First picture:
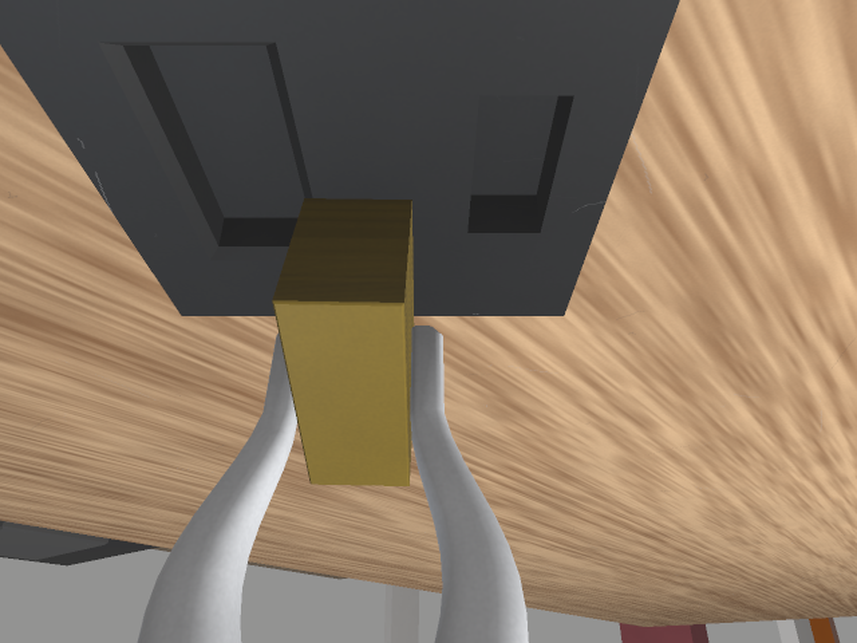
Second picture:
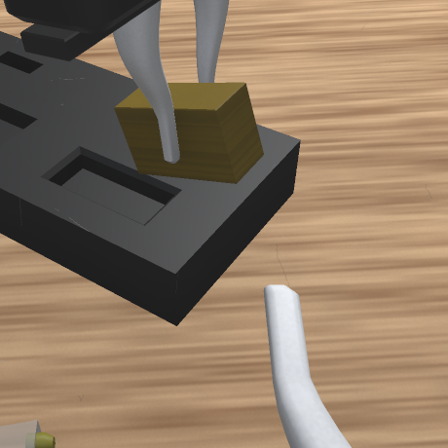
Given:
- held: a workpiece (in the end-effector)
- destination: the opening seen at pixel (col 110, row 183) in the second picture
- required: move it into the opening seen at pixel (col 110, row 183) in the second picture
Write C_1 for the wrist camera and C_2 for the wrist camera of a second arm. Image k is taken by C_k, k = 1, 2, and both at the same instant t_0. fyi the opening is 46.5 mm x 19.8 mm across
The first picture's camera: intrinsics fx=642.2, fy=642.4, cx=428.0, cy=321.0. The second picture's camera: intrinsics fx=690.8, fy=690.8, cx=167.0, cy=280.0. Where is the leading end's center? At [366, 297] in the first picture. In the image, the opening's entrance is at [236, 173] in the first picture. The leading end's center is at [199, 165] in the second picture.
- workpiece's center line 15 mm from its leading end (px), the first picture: [358, 350]

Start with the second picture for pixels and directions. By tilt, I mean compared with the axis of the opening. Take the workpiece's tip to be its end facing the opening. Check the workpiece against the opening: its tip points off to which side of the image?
Right
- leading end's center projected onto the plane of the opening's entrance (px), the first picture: [368, 266]
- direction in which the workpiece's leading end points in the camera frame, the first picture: [0.02, -0.67, 0.74]
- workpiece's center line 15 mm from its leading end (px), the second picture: [188, 129]
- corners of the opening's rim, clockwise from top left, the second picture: [47, 176], [80, 150], [174, 191], [143, 220]
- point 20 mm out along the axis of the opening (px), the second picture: [105, 140]
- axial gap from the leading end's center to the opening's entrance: 7.5 mm
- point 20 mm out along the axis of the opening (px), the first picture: [216, 272]
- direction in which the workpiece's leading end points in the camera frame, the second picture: [0.30, 0.76, 0.58]
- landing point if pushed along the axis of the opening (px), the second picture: [199, 180]

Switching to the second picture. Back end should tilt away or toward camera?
toward

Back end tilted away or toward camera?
away
